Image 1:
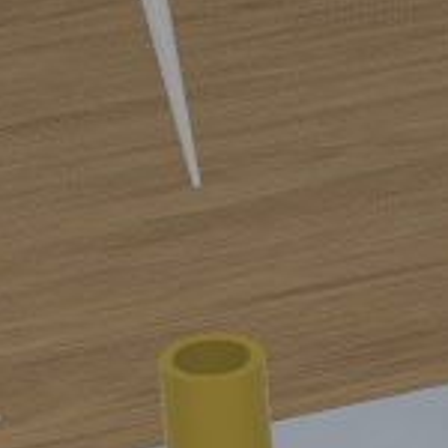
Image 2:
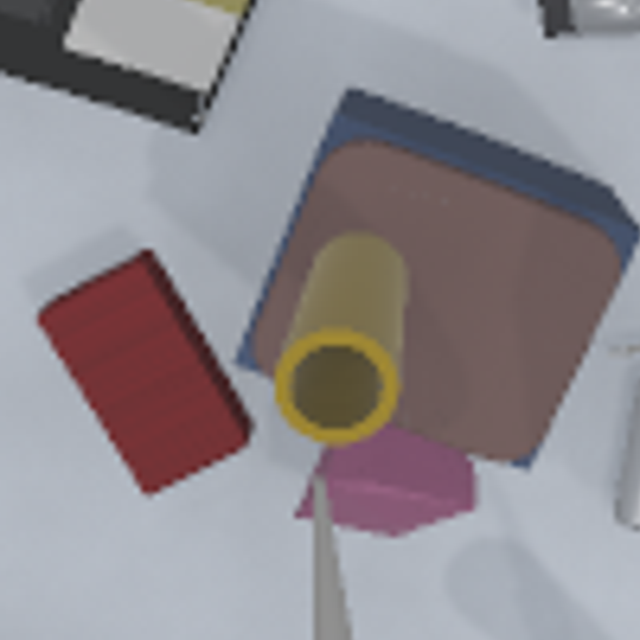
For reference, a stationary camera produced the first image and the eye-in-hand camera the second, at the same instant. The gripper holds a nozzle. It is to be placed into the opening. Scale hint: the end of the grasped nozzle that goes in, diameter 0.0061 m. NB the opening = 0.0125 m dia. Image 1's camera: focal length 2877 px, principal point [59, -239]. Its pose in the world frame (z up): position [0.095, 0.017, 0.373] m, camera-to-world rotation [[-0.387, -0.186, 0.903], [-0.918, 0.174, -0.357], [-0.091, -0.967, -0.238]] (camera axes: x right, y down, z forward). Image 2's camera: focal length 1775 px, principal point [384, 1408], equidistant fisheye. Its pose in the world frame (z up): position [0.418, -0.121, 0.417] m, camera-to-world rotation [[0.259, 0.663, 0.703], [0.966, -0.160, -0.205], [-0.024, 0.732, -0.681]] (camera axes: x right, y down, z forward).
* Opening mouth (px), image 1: [211, 357]
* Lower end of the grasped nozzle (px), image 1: [197, 186]
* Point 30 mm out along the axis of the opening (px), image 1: [196, 178]
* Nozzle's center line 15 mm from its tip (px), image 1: [175, 92]
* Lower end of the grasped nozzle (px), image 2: [319, 479]
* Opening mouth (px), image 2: [336, 387]
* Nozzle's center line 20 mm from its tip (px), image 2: [327, 574]
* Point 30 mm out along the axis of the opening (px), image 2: [324, 445]
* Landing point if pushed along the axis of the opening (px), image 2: [329, 425]
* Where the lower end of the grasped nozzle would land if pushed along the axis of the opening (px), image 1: [210, 341]

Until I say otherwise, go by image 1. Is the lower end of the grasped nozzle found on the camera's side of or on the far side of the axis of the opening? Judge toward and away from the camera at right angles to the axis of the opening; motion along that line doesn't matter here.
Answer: Far side

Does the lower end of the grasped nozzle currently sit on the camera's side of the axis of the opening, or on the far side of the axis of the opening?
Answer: Far side

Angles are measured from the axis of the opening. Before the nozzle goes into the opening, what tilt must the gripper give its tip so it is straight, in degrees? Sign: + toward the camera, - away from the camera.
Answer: -17°
